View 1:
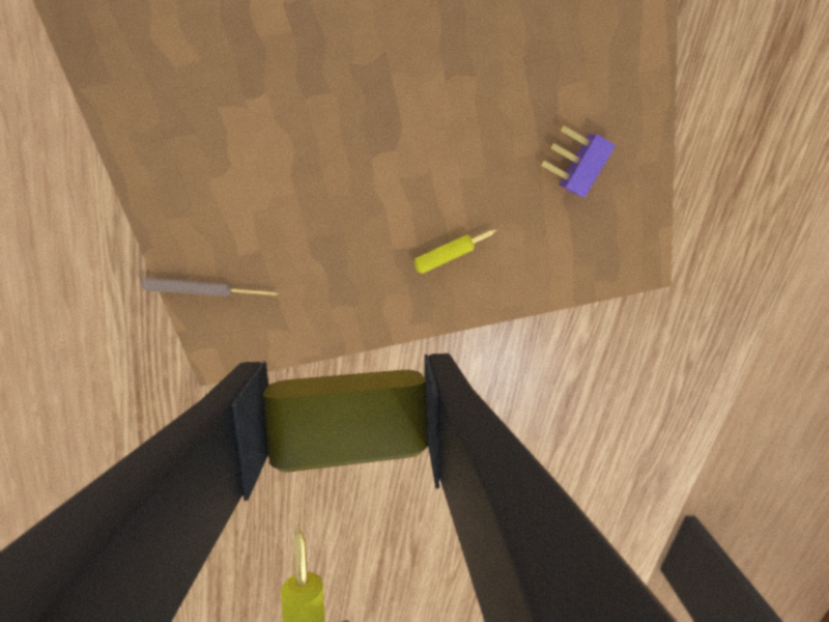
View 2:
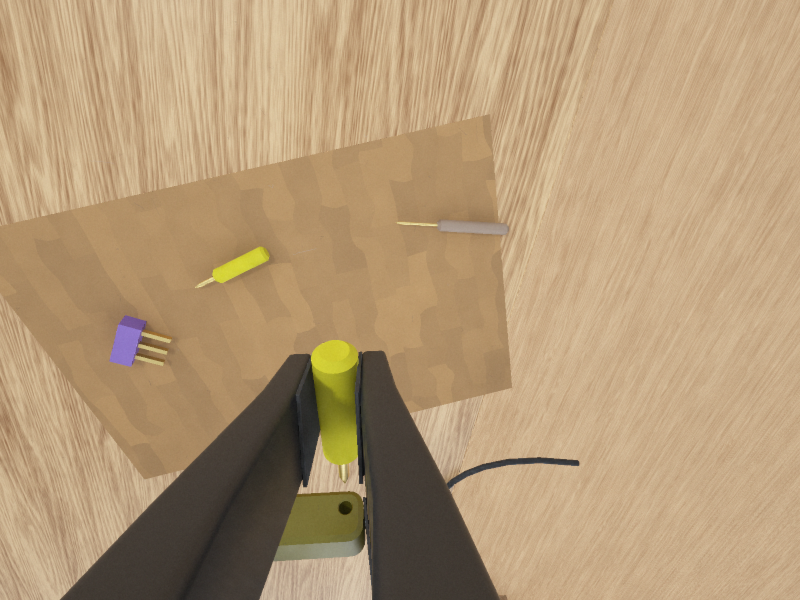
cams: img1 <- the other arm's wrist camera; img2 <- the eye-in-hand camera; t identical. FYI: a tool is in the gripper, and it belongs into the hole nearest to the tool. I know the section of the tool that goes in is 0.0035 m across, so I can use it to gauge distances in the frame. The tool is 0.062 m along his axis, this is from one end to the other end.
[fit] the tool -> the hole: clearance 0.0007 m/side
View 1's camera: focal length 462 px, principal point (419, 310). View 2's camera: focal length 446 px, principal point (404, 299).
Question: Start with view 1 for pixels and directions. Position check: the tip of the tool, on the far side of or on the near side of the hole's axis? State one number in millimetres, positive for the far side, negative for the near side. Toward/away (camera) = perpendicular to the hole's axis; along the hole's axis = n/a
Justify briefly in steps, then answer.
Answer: View 1: leading end at (298, 524), hole at (297, 455)
View 2: leading end at (345, 482), hole at (345, 507)
Let g be the gap along the axis, d the offset away from view 1's camera, and s the offset to the right in view 1
s ≈ -1.3 mm
In view 1 it looks 17.8 mm out along the axis: 0.92 g - 0.39 d = 17.8
In view 2 it looks 7.2 mm out along the axis: 0.35 g + 0.88 d + 0.32 s = 7.2
Solving: g = 19.7 mm, d = 0.8 mm
=> +0.8
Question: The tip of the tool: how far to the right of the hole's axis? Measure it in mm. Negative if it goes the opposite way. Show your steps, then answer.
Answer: Leading end at (298, 524), hole at (297, 455)
Gap along the axis ≈ 19.6 mm
Pushed straight in, it lands at (292, 455)
Its miss has a component of 5.0 px left
Scale that way ≈ 3.93 px/mm
Offset = 5.0 / 3.93 = 1.3 mm
=> -1.3
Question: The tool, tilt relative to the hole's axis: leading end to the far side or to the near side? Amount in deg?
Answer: Near side, 7 degrees
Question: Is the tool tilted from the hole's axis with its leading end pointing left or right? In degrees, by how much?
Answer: Right, 1 degree
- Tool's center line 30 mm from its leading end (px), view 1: (303, 615)
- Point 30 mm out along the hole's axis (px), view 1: (305, 560)
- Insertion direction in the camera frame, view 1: [-0.04, -0.99, -0.12]
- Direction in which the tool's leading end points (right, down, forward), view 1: [0.01, -0.97, -0.23]
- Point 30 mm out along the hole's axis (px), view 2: (338, 471)
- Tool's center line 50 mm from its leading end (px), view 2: (336, 382)
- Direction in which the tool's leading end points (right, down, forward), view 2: [-0.04, 0.78, 0.62]
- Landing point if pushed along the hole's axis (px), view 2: (349, 505)
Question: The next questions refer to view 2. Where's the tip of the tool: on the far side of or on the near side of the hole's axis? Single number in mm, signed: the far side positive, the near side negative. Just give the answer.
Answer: +0.3
